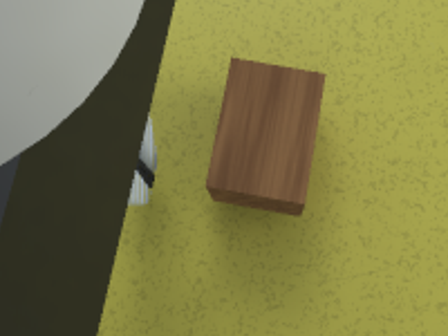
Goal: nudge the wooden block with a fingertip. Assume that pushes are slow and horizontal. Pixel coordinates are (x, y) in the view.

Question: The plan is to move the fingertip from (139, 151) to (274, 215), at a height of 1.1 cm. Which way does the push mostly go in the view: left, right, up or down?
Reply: right

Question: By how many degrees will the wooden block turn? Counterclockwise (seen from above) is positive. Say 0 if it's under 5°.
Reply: 49
